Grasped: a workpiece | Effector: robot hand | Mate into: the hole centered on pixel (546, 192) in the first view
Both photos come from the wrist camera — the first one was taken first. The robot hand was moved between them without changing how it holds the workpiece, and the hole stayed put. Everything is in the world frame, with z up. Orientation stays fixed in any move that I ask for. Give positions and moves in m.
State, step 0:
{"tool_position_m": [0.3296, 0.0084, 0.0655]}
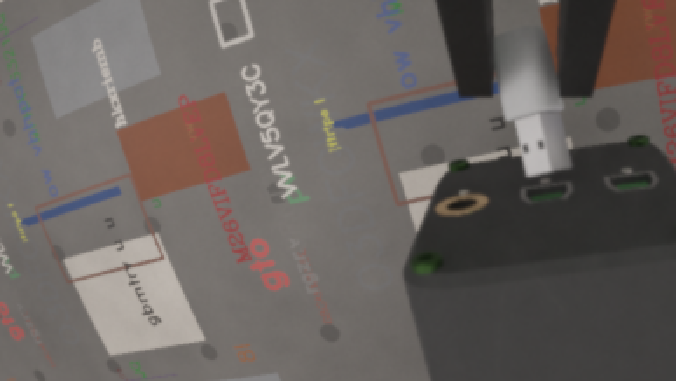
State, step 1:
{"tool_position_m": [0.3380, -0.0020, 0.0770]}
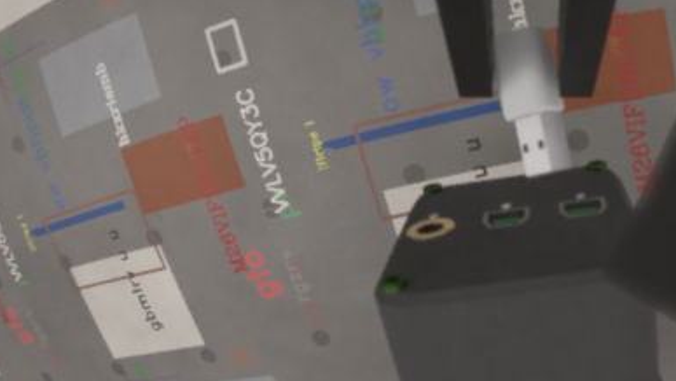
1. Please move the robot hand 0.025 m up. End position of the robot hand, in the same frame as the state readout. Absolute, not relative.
[0.3380, -0.0020, 0.1020]
